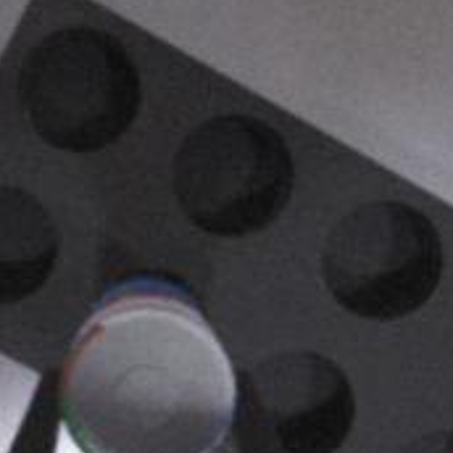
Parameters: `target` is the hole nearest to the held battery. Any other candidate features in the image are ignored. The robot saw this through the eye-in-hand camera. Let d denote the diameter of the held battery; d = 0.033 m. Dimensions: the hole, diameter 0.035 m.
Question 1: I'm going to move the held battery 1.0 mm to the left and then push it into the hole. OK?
Not yet. That move goes the wrong way. Shift the held battery 1.0 mm to the right. Then slide it straight in.
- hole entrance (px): [148, 327]
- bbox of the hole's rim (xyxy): [89, 268, 208, 386]
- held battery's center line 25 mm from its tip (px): [145, 359]
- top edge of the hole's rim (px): [148, 267]
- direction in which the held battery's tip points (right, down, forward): [-0.01, -0.12, 0.99]
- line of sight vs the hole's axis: 9°
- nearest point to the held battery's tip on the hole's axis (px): [149, 341]
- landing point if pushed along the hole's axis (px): [145, 327]
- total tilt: 0°
